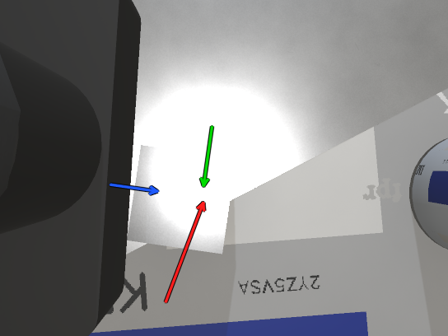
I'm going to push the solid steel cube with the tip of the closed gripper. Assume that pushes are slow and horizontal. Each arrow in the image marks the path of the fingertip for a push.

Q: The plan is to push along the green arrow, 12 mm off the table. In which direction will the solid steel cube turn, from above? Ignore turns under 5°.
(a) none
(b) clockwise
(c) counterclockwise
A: b
